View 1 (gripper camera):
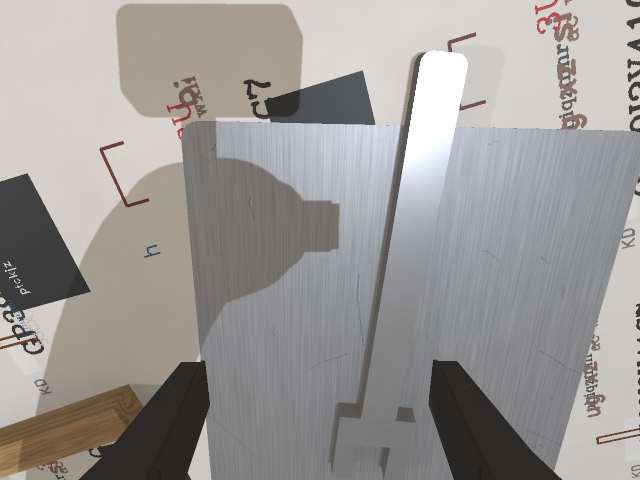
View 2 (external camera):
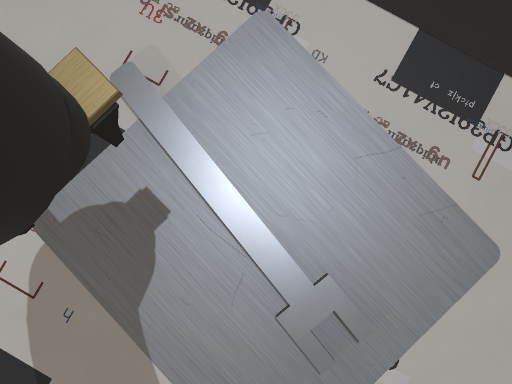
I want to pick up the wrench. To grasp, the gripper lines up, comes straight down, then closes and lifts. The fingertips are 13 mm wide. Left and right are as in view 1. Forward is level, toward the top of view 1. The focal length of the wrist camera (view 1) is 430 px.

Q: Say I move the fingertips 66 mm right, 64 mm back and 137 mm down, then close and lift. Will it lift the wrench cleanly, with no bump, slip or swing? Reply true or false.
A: false

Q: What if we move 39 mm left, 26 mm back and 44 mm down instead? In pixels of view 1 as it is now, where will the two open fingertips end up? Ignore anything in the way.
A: [134, 360] and [282, 360]

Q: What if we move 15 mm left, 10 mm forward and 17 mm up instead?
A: [103, 399] and [378, 398]

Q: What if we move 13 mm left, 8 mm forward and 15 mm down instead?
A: [170, 318] and [370, 318]

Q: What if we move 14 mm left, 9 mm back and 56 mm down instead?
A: [208, 299] and [352, 299]

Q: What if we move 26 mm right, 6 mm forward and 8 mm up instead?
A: [319, 382] and [564, 381]

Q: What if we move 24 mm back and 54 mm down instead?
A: [248, 338] and [389, 338]
